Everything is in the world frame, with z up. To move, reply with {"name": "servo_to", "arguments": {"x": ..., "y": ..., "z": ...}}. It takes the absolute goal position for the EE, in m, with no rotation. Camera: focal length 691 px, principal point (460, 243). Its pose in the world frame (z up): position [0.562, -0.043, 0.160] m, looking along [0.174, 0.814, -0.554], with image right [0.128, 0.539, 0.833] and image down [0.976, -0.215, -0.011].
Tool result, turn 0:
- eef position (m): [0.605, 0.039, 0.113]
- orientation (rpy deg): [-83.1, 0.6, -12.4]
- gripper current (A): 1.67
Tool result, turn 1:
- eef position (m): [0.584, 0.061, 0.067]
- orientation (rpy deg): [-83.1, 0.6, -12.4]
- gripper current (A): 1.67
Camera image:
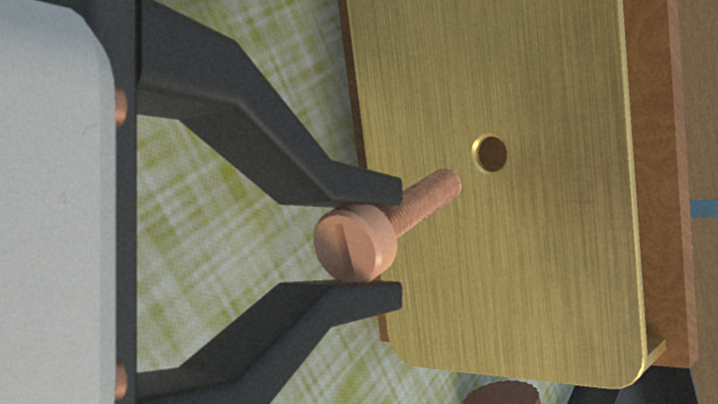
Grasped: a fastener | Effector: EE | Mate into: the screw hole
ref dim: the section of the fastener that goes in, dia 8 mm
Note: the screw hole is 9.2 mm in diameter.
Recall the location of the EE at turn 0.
[0.605, 0.039, 0.113]

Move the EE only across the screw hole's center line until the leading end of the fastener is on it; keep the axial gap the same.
{"name": "servo_to", "arguments": {"x": 0.578, "y": 0.061, "z": 0.071}}

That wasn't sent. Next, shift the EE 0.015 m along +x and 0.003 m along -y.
{"name": "servo_to", "arguments": {"x": 0.599, "y": 0.058, "z": 0.067}}
